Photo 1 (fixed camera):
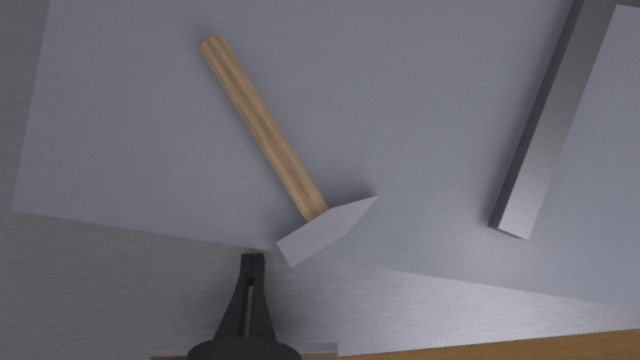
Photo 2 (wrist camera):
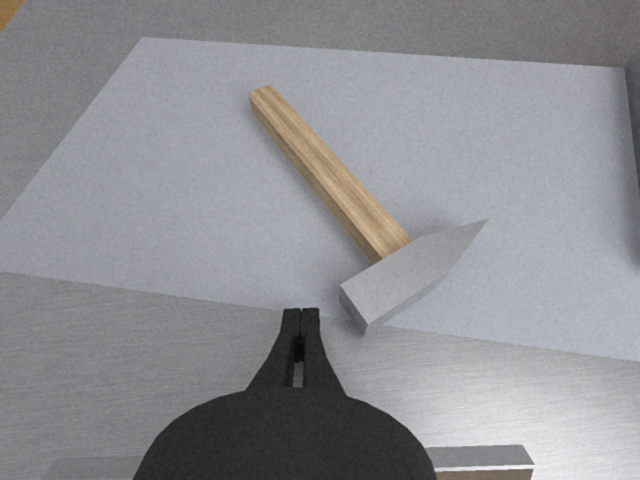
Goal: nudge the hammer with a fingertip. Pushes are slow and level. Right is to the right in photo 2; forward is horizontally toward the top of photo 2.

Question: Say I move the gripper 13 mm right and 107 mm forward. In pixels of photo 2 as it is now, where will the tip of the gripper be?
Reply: [328, 150]

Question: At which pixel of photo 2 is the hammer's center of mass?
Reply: [395, 261]

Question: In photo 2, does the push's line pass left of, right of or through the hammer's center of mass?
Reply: Left of it

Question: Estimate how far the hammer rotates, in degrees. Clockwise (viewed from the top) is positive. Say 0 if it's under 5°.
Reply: 18

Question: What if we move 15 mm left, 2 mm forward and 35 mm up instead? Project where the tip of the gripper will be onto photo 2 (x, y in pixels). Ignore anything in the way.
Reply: [254, 287]
